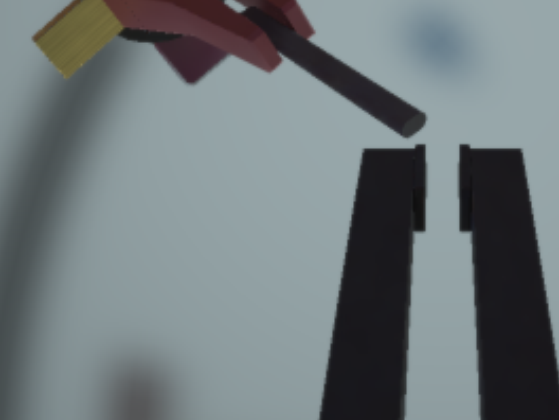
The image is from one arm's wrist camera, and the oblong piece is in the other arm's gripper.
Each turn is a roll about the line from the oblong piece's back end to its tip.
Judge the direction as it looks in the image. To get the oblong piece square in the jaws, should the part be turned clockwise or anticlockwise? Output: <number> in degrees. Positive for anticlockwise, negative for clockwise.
13
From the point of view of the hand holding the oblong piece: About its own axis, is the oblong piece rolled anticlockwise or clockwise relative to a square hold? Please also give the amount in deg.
anticlockwise, 13 degrees
